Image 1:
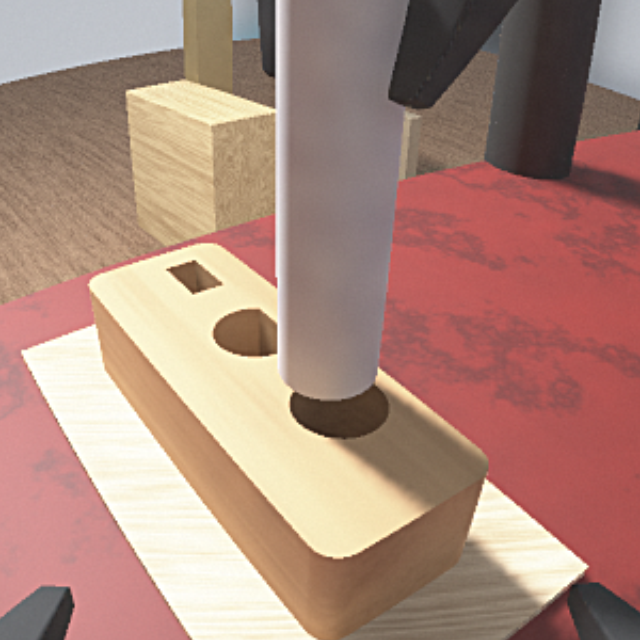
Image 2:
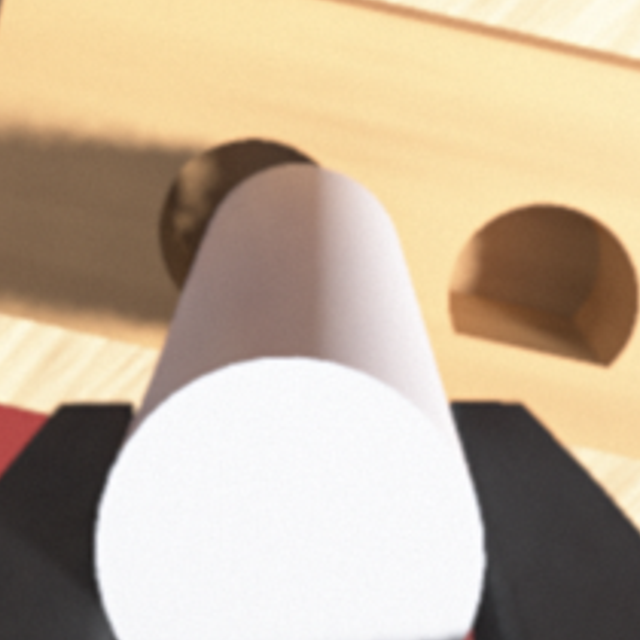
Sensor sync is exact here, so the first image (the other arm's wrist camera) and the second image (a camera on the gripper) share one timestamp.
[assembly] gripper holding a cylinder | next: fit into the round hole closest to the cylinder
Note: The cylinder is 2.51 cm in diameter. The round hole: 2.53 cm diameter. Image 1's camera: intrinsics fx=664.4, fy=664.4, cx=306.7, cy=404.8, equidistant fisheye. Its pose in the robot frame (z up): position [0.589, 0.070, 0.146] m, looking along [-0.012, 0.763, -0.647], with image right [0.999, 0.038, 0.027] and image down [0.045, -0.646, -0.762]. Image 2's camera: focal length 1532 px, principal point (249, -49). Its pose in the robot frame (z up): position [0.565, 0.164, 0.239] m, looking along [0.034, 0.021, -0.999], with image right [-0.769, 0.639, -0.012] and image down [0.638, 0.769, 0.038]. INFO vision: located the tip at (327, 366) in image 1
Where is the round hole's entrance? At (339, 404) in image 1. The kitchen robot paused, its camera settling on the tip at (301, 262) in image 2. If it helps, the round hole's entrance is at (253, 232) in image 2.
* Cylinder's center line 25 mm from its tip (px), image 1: (332, 281)
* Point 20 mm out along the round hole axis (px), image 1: (344, 338)
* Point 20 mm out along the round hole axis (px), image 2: (252, 269)
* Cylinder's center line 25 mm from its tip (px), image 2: (299, 307)
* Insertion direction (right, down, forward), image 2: [0.01, -0.04, 1.00]
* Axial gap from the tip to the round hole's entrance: 7.7 mm
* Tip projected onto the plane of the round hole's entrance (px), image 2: (300, 248)
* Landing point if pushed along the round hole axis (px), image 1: (326, 389)
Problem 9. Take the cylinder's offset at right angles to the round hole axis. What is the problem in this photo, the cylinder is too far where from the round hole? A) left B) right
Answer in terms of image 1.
A
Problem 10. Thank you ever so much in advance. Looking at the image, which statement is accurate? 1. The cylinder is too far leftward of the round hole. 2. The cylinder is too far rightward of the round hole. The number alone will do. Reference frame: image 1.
1
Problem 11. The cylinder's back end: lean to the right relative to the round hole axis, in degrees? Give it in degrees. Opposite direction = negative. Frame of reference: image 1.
0
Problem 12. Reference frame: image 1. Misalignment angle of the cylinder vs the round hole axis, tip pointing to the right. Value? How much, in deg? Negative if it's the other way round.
0
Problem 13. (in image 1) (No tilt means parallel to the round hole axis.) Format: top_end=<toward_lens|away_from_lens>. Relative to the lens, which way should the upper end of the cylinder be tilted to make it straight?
top_end=away_from_lens
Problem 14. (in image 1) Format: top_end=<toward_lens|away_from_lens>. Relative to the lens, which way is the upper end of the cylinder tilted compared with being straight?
top_end=toward_lens
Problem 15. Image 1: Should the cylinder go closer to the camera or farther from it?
Closer
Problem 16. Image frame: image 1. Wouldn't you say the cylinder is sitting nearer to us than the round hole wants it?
No
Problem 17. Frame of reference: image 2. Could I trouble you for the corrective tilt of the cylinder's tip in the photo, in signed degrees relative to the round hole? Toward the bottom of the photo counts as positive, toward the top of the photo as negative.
-3°
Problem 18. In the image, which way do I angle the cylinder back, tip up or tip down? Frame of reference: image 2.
Tip up
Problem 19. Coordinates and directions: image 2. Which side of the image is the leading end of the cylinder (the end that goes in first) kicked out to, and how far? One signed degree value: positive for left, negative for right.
-2°
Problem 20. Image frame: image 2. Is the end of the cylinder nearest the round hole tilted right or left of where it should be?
right
